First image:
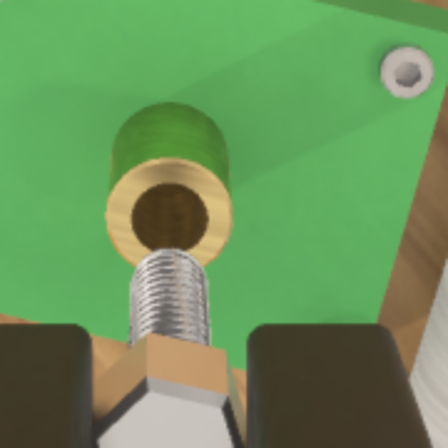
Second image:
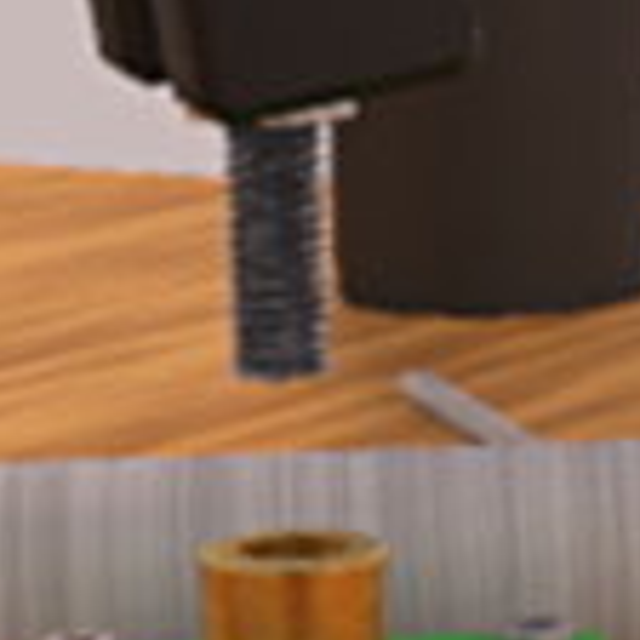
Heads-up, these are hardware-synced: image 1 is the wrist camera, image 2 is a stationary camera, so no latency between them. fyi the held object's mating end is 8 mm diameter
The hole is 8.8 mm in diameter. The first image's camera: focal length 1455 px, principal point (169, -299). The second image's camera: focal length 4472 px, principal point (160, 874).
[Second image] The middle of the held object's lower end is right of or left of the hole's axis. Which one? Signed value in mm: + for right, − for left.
-0.3
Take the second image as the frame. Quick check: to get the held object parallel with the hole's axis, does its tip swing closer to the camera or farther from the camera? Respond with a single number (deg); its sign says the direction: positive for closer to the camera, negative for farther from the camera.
0.0
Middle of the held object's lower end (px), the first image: (169, 281)
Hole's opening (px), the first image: (169, 219)
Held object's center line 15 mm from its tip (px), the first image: (169, 369)
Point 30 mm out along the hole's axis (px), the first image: (169, 383)
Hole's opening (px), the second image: (292, 547)
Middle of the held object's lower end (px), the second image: (281, 375)
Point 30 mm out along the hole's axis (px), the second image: (277, 157)
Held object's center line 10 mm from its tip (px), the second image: (276, 244)
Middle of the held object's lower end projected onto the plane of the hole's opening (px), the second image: (287, 548)
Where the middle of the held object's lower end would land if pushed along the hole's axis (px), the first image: (169, 216)
